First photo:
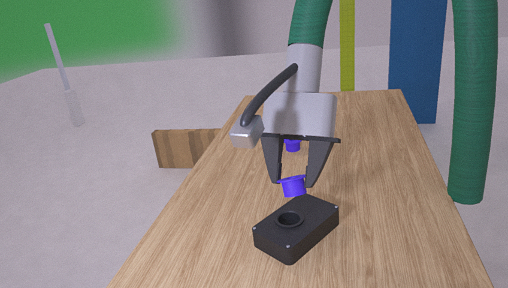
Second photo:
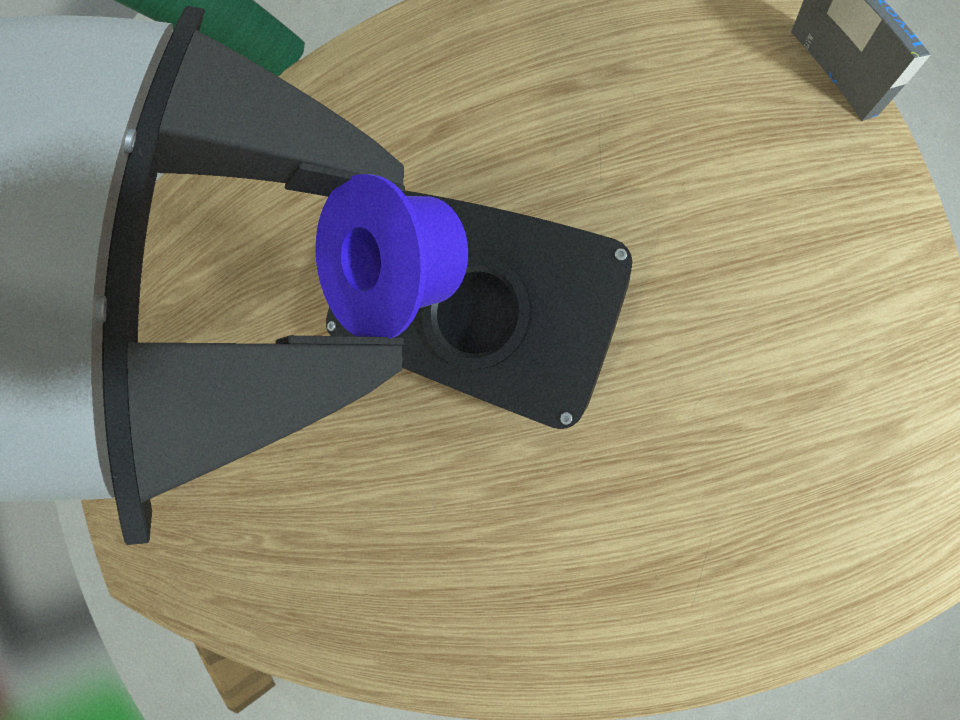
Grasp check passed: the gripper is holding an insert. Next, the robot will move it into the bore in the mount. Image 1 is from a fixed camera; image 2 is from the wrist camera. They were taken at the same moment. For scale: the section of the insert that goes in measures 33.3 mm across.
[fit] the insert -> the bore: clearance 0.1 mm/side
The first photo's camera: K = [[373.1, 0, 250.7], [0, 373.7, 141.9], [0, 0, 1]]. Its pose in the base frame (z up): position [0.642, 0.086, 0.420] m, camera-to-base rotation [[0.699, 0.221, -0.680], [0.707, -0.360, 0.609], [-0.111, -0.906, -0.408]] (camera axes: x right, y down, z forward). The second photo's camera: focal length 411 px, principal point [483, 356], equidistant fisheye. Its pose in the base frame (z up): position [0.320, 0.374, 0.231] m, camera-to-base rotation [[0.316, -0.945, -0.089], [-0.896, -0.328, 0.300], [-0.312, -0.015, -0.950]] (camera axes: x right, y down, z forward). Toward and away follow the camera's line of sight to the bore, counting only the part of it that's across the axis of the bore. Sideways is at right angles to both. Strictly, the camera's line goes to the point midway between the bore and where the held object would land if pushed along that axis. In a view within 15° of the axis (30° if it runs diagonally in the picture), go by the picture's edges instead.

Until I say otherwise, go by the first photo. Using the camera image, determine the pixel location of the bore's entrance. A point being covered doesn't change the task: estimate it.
[288, 217]

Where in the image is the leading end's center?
[295, 194]

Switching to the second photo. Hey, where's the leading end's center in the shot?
[425, 250]

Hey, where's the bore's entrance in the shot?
[473, 311]

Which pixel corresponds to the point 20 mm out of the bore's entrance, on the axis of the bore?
[454, 304]

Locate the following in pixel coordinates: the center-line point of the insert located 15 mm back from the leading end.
[388, 255]

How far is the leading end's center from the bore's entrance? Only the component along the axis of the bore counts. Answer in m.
0.0440 m

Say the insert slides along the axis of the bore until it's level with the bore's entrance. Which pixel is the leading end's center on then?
[473, 277]

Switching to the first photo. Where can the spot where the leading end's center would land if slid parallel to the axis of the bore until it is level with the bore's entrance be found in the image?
[297, 219]

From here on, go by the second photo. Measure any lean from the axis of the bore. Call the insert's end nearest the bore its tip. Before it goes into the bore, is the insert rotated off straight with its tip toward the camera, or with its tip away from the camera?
It's rotated with its tip toward the camera.

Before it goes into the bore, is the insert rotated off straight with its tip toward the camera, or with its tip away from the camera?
It's rotated with its tip toward the camera.

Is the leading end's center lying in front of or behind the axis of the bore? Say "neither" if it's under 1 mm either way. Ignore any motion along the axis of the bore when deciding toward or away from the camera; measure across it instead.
Behind

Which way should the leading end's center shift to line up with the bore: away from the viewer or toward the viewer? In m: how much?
0.0061 m toward

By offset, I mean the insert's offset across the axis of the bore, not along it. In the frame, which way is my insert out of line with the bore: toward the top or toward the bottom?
top

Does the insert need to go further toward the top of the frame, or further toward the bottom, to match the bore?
Further toward the bottom

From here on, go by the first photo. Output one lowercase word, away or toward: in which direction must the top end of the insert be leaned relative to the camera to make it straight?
toward

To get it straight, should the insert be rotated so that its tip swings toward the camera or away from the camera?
Away from the camera
